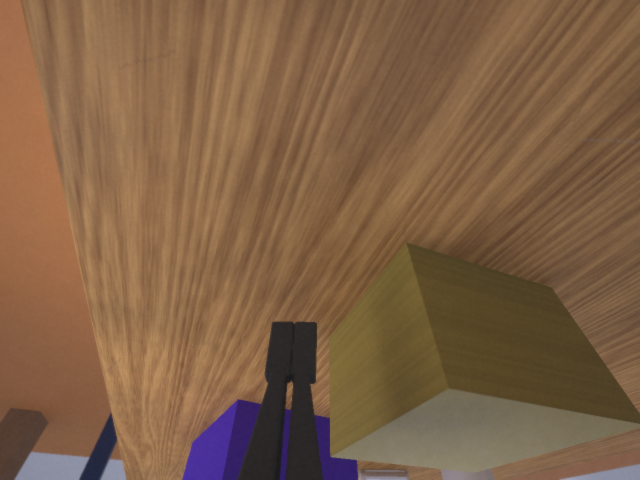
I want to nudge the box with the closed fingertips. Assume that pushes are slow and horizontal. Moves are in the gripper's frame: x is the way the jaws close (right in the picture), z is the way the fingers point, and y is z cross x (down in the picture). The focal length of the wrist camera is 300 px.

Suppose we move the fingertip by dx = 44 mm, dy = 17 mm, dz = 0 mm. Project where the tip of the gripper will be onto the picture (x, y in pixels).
(393, 347)

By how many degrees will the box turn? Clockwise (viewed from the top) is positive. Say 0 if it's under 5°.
0

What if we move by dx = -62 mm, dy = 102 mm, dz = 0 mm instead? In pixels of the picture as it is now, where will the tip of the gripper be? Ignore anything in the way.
(207, 409)

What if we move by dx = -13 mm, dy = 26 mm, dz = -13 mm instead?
(267, 382)
